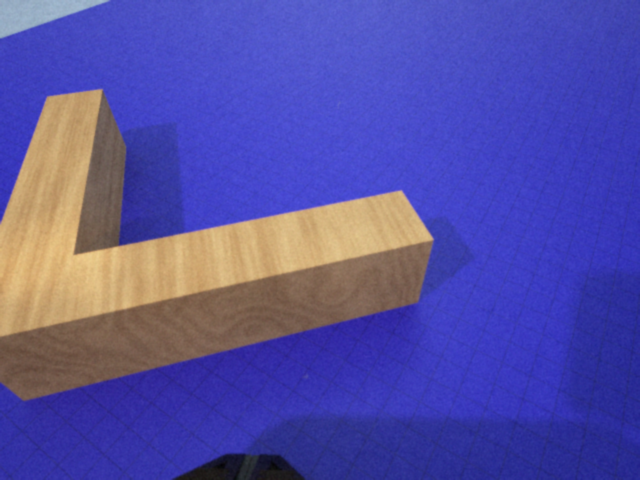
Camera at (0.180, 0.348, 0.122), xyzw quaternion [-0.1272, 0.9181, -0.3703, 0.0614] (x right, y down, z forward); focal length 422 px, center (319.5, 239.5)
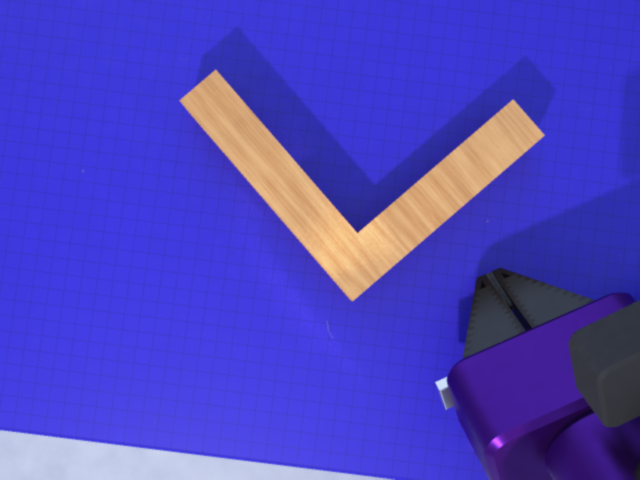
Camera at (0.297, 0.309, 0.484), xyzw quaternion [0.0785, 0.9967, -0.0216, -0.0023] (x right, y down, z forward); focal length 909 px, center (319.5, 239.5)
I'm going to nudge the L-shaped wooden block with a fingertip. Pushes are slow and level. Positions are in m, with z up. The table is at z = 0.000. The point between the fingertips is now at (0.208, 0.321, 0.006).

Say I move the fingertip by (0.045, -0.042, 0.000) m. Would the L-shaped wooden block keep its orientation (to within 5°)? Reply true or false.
true

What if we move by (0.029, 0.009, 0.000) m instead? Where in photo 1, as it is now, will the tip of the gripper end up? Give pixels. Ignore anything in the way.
(136, 465)

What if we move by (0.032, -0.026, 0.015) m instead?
(177, 317)

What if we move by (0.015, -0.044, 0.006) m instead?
(259, 301)
